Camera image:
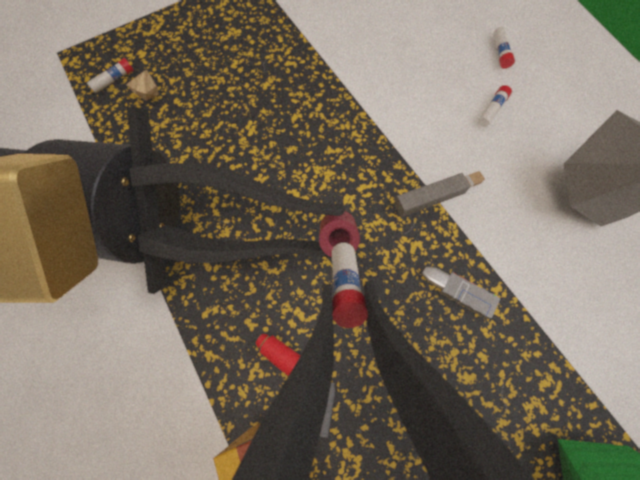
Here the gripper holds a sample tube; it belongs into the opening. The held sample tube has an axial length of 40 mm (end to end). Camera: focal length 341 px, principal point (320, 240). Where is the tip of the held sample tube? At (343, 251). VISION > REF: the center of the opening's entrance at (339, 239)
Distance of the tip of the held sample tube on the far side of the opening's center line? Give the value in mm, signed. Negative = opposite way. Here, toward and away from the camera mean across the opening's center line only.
-1.2
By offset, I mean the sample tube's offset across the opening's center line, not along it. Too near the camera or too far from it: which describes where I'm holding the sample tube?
Too near the camera.
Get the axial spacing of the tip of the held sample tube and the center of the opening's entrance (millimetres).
20.9
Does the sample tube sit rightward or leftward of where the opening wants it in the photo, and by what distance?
Rightward, 0.9 mm
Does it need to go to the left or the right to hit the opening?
left
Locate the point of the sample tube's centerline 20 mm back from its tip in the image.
(346, 279)
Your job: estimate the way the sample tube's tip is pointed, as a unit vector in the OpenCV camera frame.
[0.00, -0.52, 0.86]
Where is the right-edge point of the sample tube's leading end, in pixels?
(353, 250)
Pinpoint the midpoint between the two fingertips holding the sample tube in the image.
(348, 299)
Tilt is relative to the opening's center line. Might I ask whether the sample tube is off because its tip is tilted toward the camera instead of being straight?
Yes
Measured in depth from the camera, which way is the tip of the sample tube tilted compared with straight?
Toward the camera
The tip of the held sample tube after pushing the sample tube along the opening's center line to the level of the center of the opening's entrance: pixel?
(341, 237)
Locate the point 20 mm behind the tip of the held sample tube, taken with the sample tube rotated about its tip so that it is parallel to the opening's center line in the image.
(345, 269)
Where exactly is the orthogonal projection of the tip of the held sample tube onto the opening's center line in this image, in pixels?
(341, 254)
